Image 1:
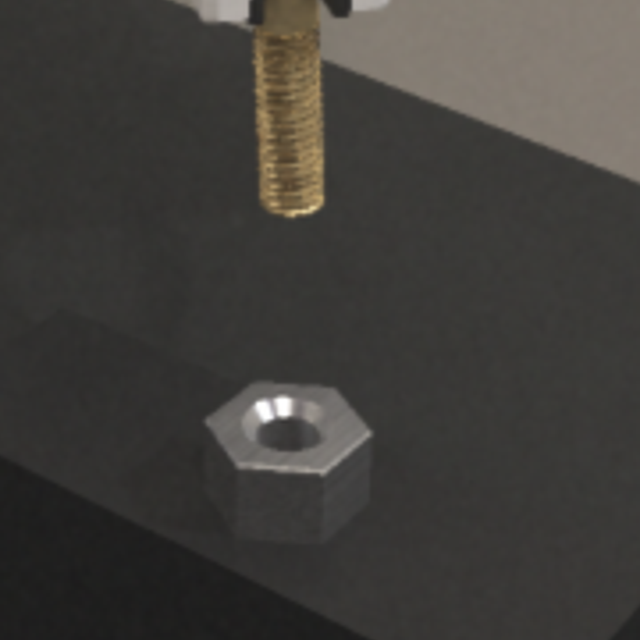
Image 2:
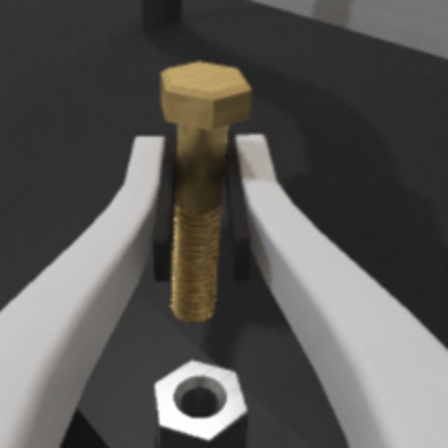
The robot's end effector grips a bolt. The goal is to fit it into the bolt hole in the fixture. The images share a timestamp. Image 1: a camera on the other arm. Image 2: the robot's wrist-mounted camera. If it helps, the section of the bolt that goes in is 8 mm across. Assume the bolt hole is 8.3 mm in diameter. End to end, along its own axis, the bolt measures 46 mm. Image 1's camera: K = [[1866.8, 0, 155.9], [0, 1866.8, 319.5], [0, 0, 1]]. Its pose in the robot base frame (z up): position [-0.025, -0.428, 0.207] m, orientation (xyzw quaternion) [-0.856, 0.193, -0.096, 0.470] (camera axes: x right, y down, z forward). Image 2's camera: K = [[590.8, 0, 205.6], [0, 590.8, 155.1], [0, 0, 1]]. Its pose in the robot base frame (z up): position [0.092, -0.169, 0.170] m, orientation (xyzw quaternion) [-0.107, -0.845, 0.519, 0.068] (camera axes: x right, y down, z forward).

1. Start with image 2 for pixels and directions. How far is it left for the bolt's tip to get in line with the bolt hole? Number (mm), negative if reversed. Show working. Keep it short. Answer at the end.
Tip at [193, 308], bolt hole at [199, 396]
Gap along the axis ≈ 29.4 mm
Pushed straight in, it lands at [193, 418]
Its miss has a component of 6.2 px left
Scale that way ≈ 4.72 px/mm
Offset = 6.2 / 4.72 = 1.3 mm
So: -1.3
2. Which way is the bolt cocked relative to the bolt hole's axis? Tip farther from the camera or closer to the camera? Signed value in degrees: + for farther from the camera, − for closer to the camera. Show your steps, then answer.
Tip at [193, 308]
30 mm back along its center line: [200, 167]
If it were straight, that would be at [192, 165]
The difference has a component of 2.4 px closer to the camera
At about 2.89 px/mm, that's 2.4 / 2.89 = 0.8 mm
Its upper end leans asin(0.8 / 30) = 2° that way, so its tip points farther from the camera
So: 2
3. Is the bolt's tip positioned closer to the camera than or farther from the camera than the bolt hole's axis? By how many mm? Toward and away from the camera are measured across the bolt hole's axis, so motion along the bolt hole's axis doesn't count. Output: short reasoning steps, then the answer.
Image 2: tip at [193, 308], bolt hole at [199, 396]
Image 1: tip at [292, 202], bolt hole at [288, 424]
Let g be the gap along the axis, d the offset away from image 2's camera, and s the offset to the right in image 2
s ≈ -1.3 mm
In image 2 it looks 15.1 mm out along the axis: 0.66 g + 0.75 d + 0.01 s = 15.1
In image 1 it looks 27.2 mm out along the axis: 0.81 g - 0.56 d - 0.16 s = 27.2
Solving: g = 29.4 mm, d = -5.7 mm
So: 5.7 mm closer
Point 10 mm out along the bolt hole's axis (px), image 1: [289, 359]
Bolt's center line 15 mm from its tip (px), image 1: [288, 91]
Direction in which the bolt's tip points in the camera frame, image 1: [0.07, 0.85, 0.52]
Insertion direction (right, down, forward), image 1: [0.02, 0.84, 0.54]
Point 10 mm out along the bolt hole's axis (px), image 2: [199, 362]
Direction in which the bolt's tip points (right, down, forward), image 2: [-0.05, 0.88, 0.47]
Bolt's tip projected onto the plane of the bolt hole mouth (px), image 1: [286, 398]
